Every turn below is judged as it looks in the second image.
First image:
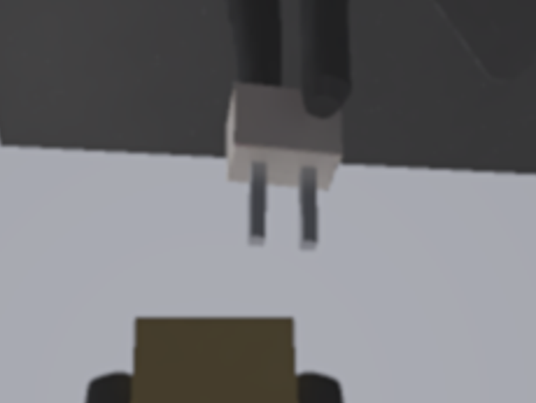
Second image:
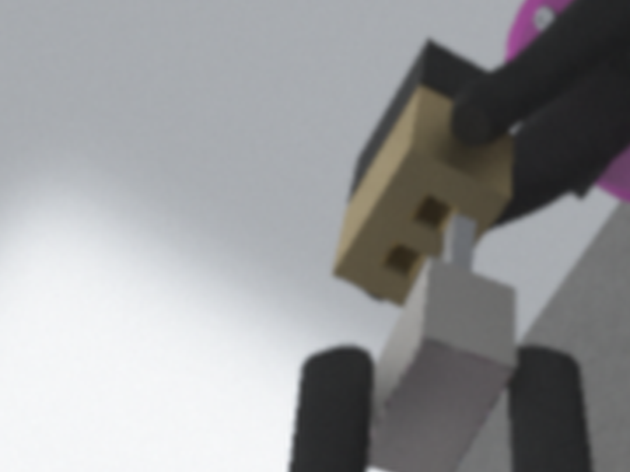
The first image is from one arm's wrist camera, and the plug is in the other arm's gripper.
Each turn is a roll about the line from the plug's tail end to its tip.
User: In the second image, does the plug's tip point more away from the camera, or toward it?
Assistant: away
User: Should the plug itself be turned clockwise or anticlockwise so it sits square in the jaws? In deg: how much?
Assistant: anticlockwise, 23°
